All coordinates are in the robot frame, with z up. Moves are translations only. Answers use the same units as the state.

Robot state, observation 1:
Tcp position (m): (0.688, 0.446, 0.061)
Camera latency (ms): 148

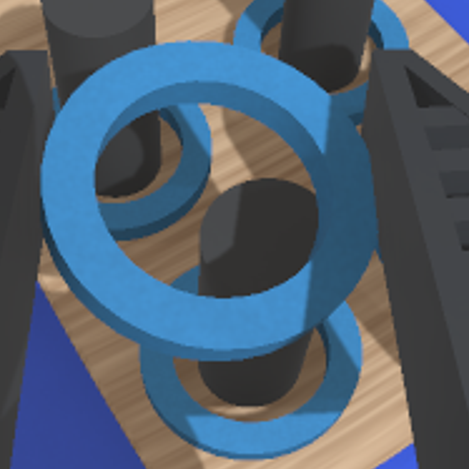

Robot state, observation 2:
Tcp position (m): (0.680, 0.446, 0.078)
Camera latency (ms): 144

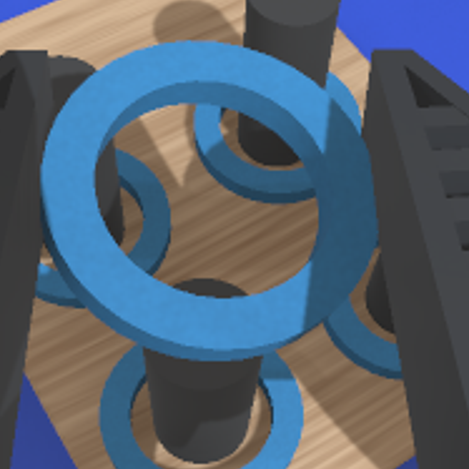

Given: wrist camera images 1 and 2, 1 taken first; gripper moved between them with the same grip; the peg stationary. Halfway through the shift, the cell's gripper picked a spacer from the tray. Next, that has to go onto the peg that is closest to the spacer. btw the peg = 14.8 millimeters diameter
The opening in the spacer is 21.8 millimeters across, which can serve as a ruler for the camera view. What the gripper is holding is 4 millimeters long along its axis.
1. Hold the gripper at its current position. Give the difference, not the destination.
(0.000, 0.000, 0.000)
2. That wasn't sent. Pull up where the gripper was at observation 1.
(0.688, 0.446, 0.061)
